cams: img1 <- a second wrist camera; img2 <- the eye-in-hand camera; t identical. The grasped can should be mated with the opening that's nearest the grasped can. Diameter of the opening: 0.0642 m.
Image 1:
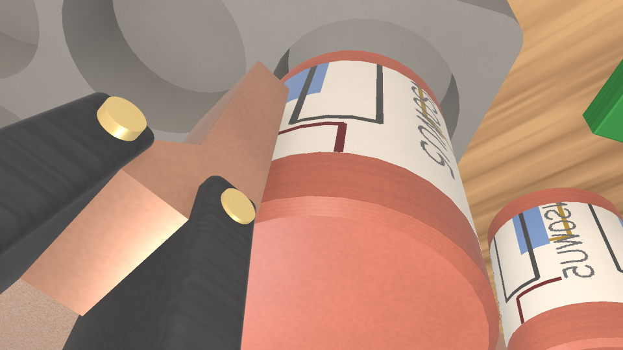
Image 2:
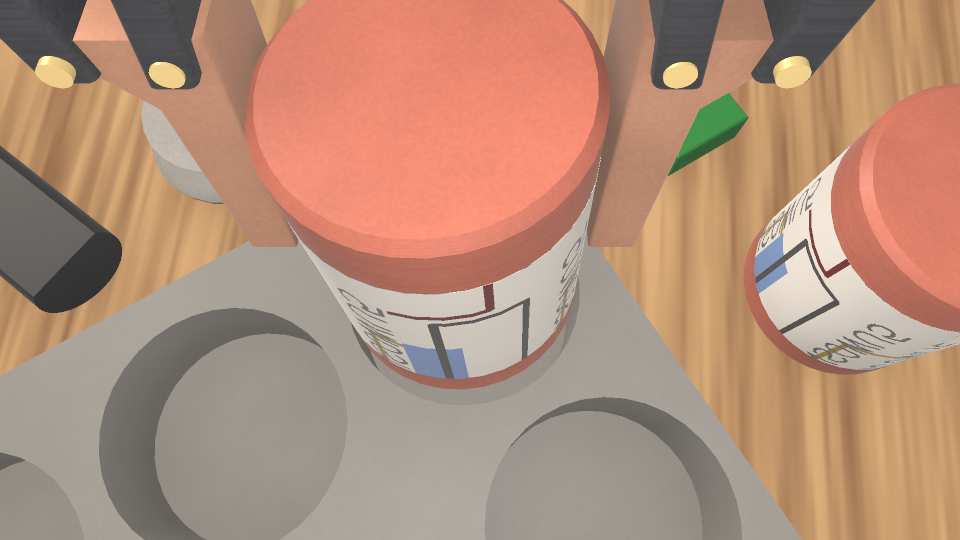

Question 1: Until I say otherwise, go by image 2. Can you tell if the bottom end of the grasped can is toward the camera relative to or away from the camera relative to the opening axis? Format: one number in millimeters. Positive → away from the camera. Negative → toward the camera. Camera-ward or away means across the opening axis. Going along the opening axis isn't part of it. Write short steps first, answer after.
Image 2: leading end at (460, 280), opening at (463, 287)
Image 1: leading end at (350, 138), opening at (360, 112)
Let g be the gap along the axis, d the offset away from image 2's camera, and s the offset to the right in image 2
s ≈ -0.5 mm
In image 2 it looks 1.9 mm out along the axis: 0.27 g + 0.96 d = 1.9
In image 1 it looks 8.5 mm out along the axis: 0.5 g - 0.71 d + 0.49 s = 8.5
Solving: g = 14.5 mm, d = -2.1 mm
Answer: -2.1
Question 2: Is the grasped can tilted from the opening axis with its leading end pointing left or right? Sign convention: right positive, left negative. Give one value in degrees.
2
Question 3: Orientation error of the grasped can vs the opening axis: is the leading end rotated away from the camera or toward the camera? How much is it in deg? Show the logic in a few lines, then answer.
If it were straight, the grasped can would be seen about 17° from end-on
It's seen about 23° from end-on
Its tail end leans 23 - 17 = 6° away from the camera, so its leading end points toward the camera
Answer: 6 degrees toward
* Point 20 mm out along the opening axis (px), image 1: (354, 145)
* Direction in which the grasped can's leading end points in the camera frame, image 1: [0.13, -0.52, 0.85]
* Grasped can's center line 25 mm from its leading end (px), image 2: (452, 237)
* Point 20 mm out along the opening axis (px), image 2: (461, 265)
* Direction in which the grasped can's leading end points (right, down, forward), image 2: [0.05, 0.40, 0.91]
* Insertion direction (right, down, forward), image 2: [0.00, 0.30, 0.95]
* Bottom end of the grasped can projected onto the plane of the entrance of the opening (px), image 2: (462, 295)
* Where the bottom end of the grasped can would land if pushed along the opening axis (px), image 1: (355, 115)
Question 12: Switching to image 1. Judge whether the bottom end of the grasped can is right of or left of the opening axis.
Left
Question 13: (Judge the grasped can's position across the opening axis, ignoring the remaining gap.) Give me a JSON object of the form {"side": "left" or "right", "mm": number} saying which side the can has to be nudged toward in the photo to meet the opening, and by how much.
{"side": "right", "mm": 1.6}
